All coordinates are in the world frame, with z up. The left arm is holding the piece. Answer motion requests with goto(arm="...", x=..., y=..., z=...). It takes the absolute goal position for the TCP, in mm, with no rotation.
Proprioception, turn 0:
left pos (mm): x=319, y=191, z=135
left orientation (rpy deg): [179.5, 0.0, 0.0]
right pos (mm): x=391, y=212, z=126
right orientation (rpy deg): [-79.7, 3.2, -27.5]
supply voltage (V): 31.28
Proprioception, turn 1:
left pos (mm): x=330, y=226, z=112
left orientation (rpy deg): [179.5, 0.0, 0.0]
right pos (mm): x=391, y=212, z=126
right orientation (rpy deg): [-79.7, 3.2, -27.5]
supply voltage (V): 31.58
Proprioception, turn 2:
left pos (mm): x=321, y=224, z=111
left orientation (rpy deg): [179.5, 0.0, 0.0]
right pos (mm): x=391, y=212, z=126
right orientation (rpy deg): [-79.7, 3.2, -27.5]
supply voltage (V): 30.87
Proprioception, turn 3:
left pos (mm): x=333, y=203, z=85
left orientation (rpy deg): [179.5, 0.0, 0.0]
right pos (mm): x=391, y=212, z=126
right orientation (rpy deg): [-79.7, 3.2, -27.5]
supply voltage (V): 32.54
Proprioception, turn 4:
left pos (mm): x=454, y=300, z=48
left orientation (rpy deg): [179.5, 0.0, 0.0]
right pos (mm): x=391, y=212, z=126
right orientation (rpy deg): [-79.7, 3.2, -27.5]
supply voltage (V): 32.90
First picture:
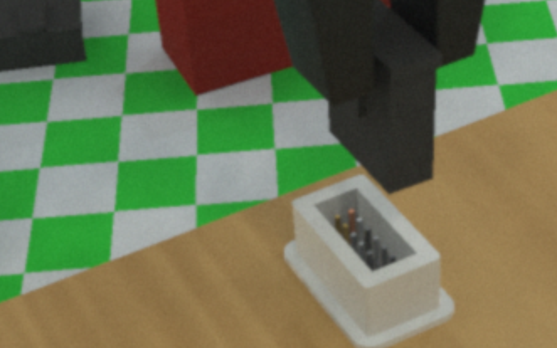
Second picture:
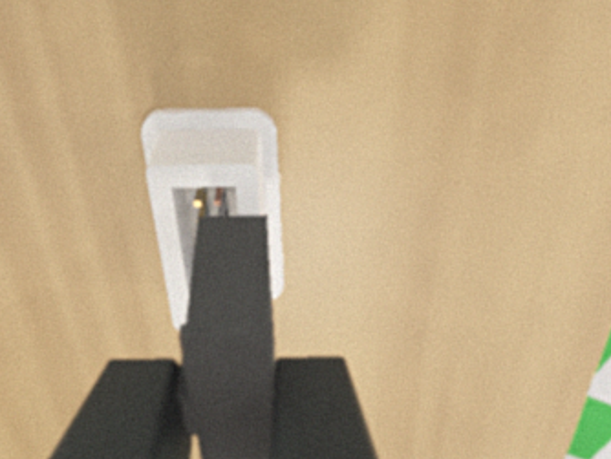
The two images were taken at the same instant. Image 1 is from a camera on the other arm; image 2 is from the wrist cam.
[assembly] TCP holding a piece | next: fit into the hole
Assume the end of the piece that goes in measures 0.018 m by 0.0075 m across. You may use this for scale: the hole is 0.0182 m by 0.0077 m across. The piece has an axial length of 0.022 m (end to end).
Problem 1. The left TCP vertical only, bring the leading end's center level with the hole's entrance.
goto(arm="left", x=454, y=300, z=37)
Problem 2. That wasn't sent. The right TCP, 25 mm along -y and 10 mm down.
goto(arm="right", x=391, y=187, z=116)
